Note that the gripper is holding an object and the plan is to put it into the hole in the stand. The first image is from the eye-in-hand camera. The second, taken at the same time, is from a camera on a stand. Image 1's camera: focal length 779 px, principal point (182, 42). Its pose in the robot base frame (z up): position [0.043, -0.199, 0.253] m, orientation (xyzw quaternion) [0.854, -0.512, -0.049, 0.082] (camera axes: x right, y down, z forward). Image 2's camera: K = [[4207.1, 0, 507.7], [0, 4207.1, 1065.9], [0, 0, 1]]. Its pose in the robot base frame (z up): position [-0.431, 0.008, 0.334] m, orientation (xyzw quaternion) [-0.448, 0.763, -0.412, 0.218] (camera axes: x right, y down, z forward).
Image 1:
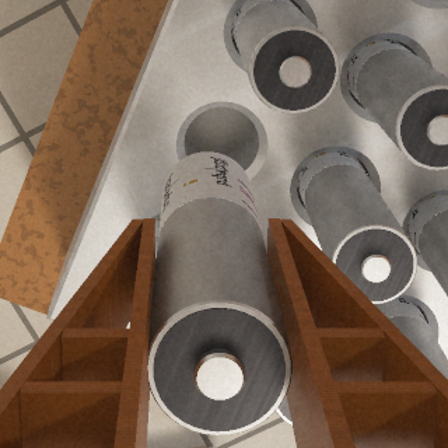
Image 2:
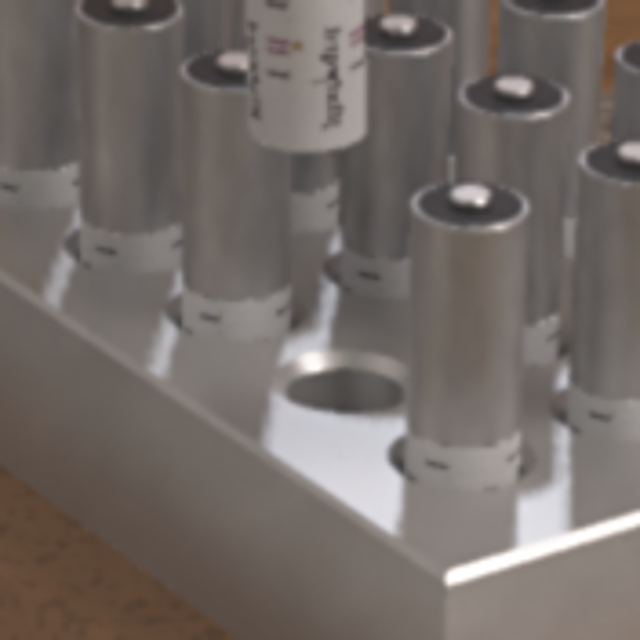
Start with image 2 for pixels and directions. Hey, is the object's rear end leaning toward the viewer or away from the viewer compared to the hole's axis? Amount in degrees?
Away, 1°

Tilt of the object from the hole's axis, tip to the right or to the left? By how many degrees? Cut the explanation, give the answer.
Right, 2°

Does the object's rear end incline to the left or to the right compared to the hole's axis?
Left

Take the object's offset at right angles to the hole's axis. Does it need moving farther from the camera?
Yes.

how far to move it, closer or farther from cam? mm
farther, 2 mm
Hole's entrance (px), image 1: (222, 145)
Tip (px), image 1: (207, 194)
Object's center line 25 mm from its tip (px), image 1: (211, 260)
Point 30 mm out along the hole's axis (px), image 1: (231, 203)
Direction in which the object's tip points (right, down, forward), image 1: [0.01, -0.15, 0.99]
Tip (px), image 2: (308, 132)
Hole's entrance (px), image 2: (345, 382)
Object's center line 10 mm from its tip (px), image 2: (305, 54)
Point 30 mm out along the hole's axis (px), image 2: (349, 160)
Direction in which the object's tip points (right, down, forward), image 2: [0.00, 0.83, 0.55]
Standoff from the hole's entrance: 0.034 m
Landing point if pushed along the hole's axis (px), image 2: (305, 386)
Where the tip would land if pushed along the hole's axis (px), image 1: (201, 129)

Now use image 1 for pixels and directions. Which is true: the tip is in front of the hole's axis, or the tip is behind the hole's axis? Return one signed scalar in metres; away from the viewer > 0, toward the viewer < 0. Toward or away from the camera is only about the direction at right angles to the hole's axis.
-0.004

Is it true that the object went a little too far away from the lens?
No
